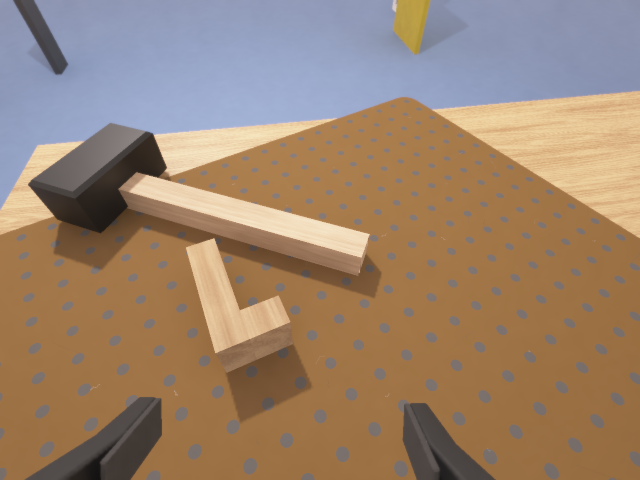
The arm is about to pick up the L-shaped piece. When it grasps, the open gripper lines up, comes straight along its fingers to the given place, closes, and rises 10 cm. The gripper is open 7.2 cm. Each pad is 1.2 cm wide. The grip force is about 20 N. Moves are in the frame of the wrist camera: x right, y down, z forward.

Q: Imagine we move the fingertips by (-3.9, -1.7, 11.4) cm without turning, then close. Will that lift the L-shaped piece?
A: Yes

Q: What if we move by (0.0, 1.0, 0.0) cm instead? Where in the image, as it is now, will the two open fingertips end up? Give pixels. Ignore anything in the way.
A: (162, 448) and (403, 453)

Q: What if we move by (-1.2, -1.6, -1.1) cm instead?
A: (96, 377) and (367, 383)

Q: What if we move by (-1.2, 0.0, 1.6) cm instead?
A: (149, 392) and (356, 396)

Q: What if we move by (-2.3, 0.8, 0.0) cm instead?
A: (84, 441) and (325, 446)
